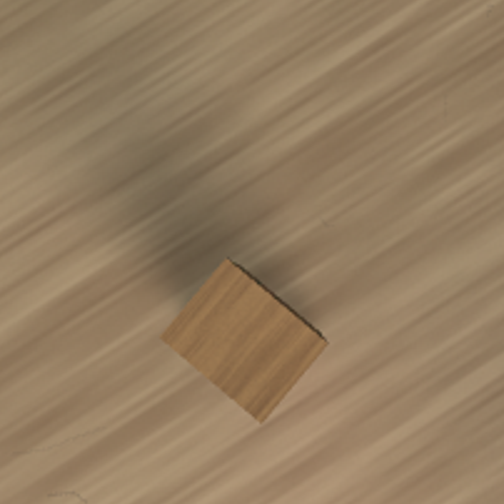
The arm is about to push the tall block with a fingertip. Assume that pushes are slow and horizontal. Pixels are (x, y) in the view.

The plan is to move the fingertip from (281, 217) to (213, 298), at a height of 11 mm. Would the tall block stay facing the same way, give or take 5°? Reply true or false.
false
